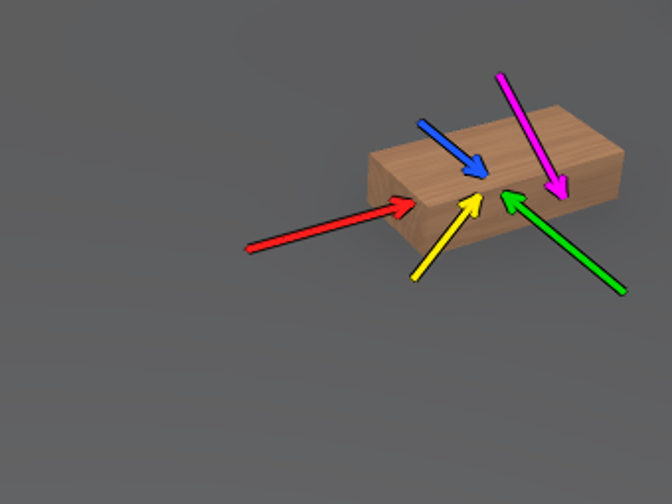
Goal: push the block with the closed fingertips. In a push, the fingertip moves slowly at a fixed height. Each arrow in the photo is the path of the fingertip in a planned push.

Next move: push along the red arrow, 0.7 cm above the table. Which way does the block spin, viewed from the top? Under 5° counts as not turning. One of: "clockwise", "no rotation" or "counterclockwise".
no rotation
